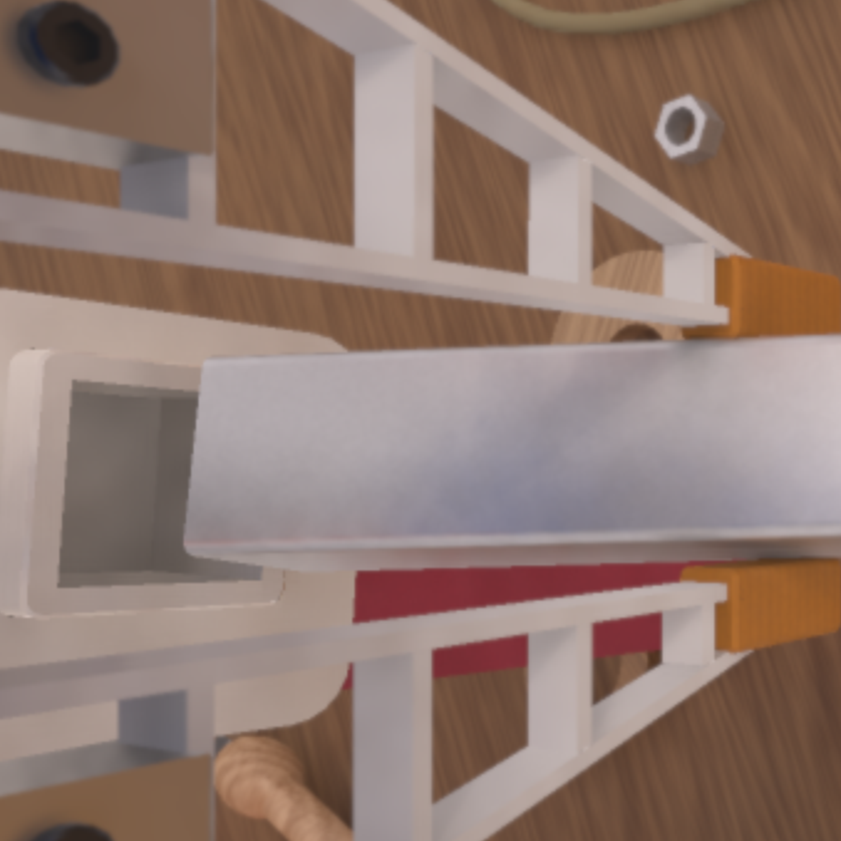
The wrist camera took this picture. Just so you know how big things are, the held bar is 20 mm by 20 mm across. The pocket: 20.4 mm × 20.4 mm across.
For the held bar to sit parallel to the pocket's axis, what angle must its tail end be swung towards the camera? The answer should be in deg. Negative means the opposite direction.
21
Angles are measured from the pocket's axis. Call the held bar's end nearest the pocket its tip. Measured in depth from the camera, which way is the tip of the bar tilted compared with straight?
Toward the camera
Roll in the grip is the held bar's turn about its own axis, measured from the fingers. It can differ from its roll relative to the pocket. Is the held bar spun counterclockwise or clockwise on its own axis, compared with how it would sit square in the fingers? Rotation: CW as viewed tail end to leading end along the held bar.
clockwise
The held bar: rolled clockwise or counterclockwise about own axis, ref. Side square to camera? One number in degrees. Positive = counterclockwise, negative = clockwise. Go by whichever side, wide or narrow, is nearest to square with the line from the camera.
-11
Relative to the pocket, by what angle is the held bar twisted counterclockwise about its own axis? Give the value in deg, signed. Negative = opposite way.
-7
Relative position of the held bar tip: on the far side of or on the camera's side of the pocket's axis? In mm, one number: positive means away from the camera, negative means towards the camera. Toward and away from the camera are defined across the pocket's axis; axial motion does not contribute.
3.7
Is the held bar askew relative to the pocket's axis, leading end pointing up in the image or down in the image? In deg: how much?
down, 4°
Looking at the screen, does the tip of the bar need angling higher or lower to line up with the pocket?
Higher
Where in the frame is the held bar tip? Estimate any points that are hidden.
[261, 469]
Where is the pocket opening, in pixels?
[173, 486]
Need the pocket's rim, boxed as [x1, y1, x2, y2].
[57, 379, 273, 588]
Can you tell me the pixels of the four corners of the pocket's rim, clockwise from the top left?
[72, 379], [273, 398], [261, 580], [57, 588]
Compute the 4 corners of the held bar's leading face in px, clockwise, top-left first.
[203, 353], [328, 398], [313, 573], [182, 554]
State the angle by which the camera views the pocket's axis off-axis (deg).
31°
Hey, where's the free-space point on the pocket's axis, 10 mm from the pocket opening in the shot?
[235, 488]
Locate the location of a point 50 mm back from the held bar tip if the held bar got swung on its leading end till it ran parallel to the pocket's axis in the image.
[630, 480]
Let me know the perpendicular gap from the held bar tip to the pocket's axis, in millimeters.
4.3 mm
